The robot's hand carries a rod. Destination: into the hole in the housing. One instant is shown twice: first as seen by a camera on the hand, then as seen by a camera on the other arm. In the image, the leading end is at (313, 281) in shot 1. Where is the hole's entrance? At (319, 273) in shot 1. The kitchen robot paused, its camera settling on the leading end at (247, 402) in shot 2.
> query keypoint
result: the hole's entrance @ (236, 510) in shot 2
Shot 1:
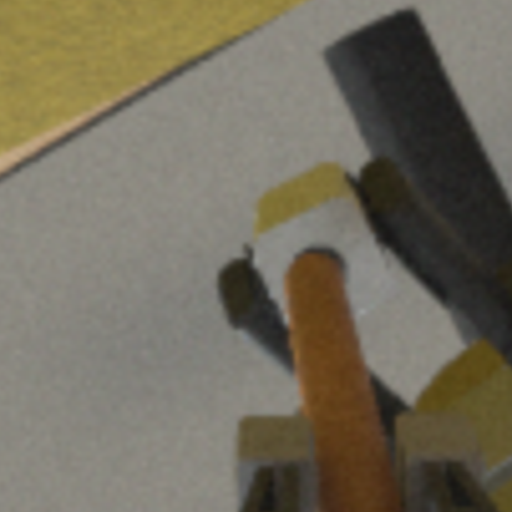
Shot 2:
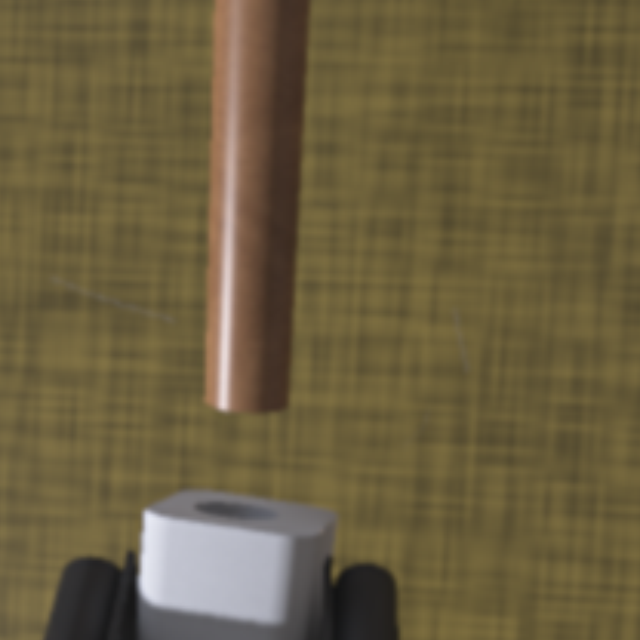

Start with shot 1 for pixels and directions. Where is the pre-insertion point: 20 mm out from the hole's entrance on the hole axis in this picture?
(322, 303)
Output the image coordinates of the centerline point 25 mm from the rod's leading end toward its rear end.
(326, 344)
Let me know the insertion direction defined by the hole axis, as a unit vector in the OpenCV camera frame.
[-0.02, -0.20, 0.98]
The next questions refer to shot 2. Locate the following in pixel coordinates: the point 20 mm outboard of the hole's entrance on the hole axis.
(251, 342)
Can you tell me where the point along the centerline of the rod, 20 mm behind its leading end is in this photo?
(254, 228)
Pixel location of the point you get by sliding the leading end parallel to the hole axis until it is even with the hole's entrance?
(237, 507)
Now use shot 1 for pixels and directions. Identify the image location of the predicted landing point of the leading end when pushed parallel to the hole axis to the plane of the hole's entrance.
(311, 263)
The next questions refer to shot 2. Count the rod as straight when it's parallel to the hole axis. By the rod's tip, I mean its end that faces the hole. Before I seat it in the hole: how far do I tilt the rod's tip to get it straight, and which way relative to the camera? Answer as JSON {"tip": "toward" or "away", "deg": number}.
{"tip": "toward", "deg": 7.9}
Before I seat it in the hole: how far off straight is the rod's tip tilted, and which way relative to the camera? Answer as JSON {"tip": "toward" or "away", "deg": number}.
{"tip": "away", "deg": 7.9}
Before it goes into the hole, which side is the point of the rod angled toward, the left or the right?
It's angled toward the right.
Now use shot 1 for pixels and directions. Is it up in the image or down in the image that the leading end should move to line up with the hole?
down
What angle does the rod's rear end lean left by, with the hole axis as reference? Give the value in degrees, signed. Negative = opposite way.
-2.9
